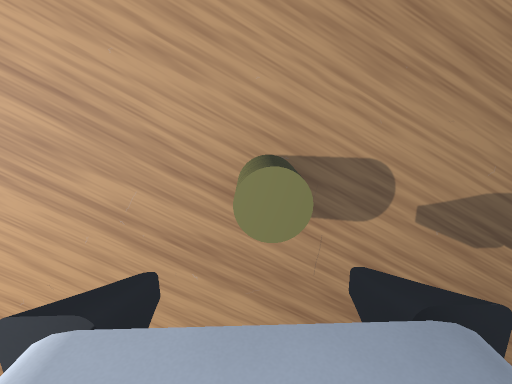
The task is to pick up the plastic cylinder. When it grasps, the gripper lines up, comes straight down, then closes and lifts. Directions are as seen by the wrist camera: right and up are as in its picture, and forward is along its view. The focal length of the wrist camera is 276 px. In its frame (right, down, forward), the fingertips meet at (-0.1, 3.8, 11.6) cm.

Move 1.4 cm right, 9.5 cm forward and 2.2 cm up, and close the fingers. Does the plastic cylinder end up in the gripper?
Yes

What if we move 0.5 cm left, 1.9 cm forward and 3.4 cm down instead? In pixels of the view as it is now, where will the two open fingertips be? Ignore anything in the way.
(163, 341) and (326, 337)

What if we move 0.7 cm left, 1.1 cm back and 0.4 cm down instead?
(129, 304) and (339, 299)

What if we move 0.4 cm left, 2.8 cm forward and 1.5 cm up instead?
(170, 238) and (324, 234)

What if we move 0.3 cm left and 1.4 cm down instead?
(153, 318) and (343, 313)
